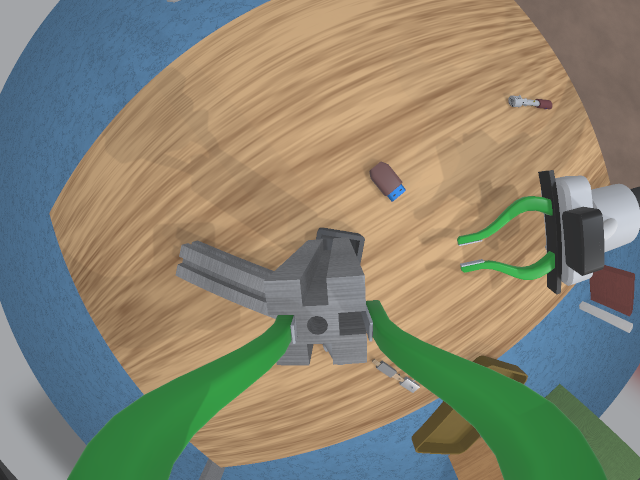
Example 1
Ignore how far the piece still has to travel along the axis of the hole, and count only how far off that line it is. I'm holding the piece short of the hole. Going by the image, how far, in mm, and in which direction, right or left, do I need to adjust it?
6 mm, right
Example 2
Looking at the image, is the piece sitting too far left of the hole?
Yes
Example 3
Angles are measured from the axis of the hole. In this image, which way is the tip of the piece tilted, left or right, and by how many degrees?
Right, 2 degrees
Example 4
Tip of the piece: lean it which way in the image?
Left
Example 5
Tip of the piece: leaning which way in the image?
Right
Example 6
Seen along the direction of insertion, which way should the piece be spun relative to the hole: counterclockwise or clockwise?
It should be spun clockwise.
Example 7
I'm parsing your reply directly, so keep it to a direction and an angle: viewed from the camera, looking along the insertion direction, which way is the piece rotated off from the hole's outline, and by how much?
counterclockwise 14°
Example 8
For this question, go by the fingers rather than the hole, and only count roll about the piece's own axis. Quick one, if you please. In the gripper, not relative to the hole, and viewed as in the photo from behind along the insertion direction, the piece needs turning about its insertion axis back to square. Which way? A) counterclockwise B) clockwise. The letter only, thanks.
B
